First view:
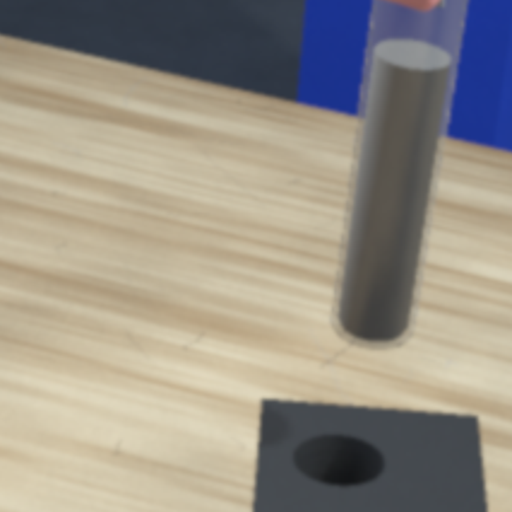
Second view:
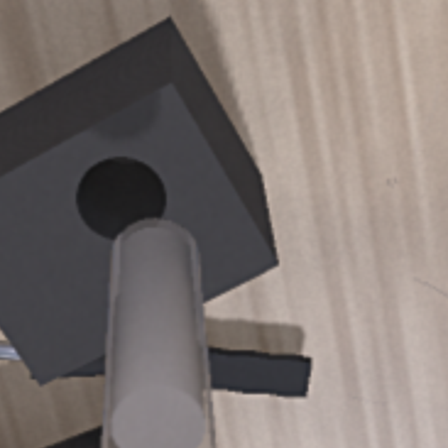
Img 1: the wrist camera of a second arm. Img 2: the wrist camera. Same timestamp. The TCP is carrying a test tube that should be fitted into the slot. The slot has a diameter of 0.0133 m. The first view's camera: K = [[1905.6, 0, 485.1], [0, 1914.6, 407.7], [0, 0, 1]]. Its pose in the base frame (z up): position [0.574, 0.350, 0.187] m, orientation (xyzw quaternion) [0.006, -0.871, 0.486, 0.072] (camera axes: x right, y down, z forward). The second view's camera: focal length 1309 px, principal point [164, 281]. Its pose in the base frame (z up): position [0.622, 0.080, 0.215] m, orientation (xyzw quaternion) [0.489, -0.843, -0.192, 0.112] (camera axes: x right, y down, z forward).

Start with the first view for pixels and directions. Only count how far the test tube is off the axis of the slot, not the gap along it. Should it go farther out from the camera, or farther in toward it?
Farther in toward the camera, 4.4 mm.
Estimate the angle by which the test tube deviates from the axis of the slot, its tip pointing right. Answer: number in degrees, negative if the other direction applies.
-2
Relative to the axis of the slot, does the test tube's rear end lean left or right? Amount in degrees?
Right, 2°
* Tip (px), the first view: [371, 330]
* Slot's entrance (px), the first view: [339, 459]
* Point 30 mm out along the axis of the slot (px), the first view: [359, 274]
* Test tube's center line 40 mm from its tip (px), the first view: [411, 61]
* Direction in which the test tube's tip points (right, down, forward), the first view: [-0.16, 0.84, 0.51]
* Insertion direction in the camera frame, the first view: [-0.13, 0.85, 0.52]
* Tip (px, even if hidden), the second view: [154, 255]
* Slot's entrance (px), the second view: [121, 199]
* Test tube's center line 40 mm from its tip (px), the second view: [158, 421]
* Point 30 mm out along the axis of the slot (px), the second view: [114, 289]
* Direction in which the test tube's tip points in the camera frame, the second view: [-0.02, -0.46, 0.89]
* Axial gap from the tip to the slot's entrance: 1.91 cm
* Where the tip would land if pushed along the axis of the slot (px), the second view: [155, 201]
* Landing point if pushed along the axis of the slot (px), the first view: [358, 445]
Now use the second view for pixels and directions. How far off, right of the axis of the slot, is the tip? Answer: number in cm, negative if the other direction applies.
0.51
